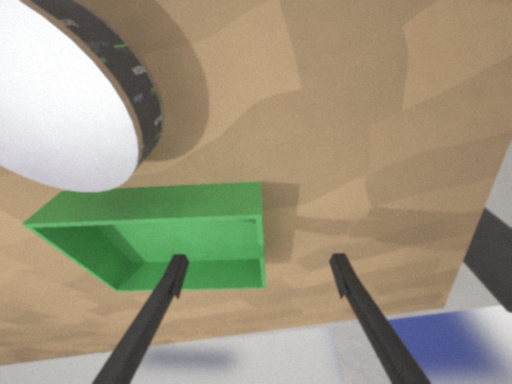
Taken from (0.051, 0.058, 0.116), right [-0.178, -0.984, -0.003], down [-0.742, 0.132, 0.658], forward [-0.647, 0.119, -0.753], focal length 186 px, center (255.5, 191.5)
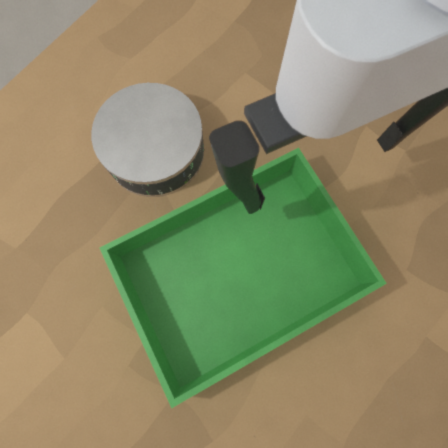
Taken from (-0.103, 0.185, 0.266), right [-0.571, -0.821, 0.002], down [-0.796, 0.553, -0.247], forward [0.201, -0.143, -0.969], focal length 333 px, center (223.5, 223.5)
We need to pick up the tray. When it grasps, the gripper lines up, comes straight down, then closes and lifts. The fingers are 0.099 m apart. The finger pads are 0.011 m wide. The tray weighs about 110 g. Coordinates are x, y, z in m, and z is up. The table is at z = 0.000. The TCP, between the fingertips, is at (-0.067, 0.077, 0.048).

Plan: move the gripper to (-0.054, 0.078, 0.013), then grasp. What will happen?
It's held firmly, and lifts cleanly.

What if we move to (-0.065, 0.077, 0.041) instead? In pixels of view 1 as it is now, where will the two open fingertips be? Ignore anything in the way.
(189, 247) and (327, 246)

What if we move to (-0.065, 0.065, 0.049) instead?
(203, 256) and (350, 255)
